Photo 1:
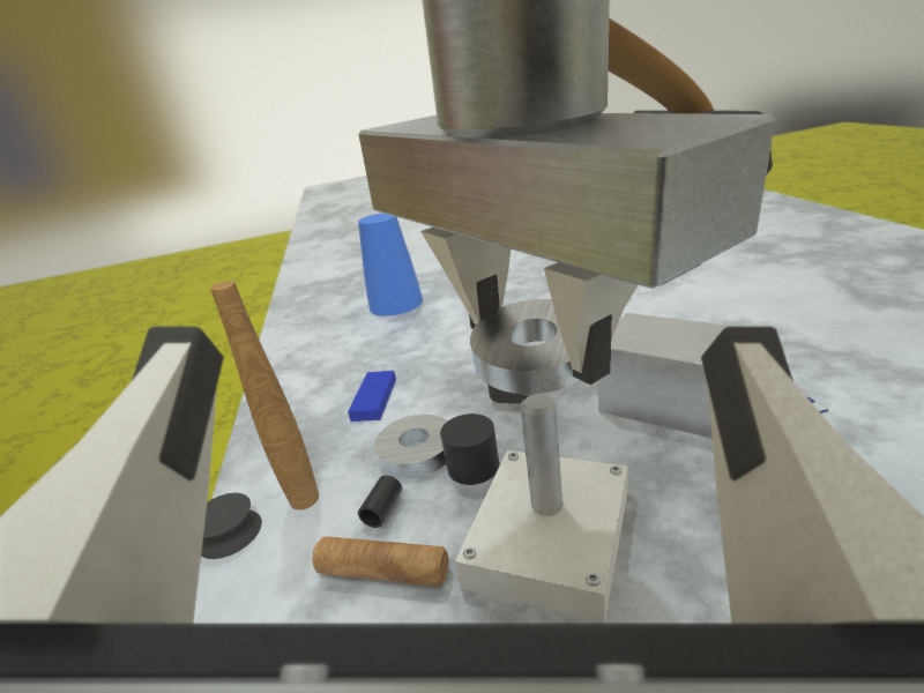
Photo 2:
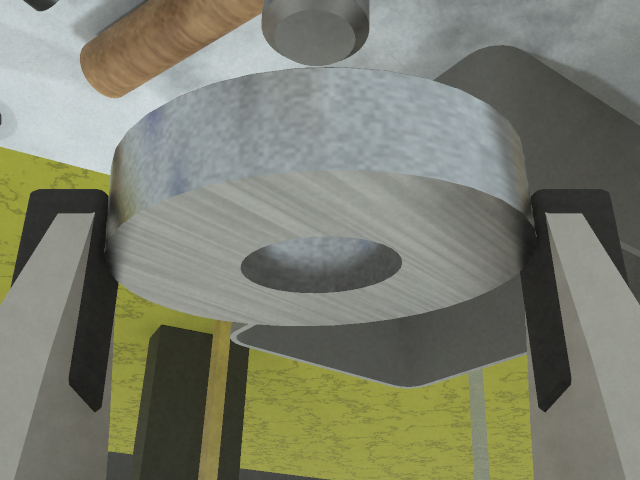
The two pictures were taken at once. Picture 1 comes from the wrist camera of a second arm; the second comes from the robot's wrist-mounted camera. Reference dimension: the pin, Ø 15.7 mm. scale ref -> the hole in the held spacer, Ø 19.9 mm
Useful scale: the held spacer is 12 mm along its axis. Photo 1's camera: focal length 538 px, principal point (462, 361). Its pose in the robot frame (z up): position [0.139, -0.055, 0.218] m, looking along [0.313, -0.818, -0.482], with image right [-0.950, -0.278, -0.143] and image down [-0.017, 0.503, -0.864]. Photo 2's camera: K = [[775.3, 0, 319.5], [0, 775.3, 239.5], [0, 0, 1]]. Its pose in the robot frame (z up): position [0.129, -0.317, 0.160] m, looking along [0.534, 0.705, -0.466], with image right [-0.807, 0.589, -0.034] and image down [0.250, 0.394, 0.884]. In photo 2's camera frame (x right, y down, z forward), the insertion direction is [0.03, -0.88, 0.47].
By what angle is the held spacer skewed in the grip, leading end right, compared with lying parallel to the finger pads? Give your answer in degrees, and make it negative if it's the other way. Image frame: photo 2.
-2
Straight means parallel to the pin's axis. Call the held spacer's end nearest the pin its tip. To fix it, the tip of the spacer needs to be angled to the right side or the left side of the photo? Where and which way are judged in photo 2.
It needs to be angled to the right side.
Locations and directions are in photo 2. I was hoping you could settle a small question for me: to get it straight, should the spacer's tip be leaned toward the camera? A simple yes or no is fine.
No
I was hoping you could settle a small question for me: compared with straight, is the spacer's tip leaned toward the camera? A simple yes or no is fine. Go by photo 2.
Yes
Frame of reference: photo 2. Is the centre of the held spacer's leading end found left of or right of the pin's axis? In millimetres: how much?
right, 1.3 mm
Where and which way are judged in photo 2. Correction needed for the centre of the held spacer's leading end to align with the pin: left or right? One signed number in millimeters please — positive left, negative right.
1.3
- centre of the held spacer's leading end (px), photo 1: (535, 354)
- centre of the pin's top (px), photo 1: (537, 401)
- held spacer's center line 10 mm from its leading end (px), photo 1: (532, 335)
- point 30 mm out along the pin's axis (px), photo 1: (532, 341)
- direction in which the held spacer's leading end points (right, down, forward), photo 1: [0.17, 0.80, 0.57]
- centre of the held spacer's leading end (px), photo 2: (318, 183)
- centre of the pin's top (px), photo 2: (314, 39)
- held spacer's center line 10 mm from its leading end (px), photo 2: (321, 255)
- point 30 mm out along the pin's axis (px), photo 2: (305, 221)
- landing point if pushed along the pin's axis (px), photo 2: (324, 39)
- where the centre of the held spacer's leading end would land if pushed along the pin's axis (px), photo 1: (539, 402)
